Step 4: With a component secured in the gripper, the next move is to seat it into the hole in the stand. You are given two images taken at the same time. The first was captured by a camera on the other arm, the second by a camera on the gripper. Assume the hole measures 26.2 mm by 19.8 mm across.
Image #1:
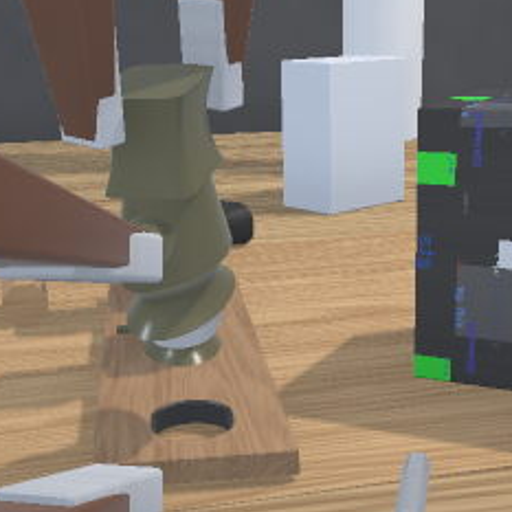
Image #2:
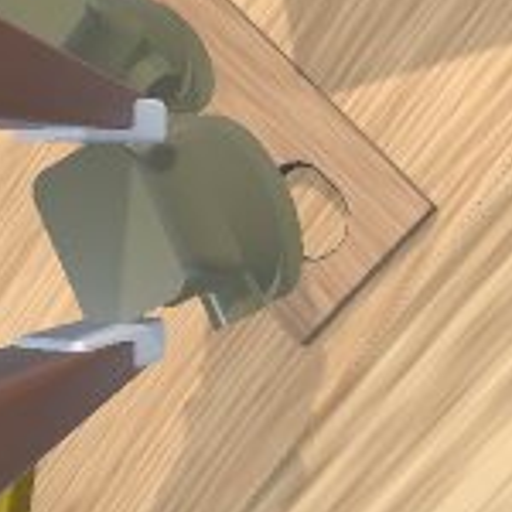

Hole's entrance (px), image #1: (192, 419)
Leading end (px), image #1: (186, 327)
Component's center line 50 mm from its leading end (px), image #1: (160, 133)
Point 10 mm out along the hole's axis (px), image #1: (190, 382)
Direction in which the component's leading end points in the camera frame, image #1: [0.08, 0.89, 0.44]
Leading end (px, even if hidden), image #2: (256, 203)
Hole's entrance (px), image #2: (302, 210)
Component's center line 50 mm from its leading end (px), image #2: (142, 226)
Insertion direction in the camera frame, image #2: [0.45, 0.12, 0.88]
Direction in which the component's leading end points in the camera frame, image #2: [0.39, -0.05, 0.92]
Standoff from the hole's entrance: 25 mm
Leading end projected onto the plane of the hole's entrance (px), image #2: (301, 211)
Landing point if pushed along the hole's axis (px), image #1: (190, 419)
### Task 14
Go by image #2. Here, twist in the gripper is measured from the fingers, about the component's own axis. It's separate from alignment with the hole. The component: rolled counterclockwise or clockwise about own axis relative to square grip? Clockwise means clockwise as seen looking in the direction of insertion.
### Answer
Counterclockwise
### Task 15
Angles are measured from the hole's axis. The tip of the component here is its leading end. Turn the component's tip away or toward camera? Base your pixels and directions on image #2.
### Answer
toward
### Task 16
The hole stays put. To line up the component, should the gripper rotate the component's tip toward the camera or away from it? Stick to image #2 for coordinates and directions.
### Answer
Rotate the tip 5° toward the camera.
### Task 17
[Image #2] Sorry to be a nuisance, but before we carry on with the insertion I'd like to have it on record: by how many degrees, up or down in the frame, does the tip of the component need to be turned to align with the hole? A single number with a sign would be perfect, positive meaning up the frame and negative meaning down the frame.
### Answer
-9°
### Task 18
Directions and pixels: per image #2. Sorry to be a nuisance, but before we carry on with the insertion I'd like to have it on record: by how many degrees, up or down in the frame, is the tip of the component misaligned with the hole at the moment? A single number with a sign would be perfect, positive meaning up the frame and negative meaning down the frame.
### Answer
+9°
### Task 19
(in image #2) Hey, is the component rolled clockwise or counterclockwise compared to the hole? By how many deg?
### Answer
Clockwise, 21°
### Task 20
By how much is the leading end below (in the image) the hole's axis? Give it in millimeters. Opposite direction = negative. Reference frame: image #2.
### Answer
0
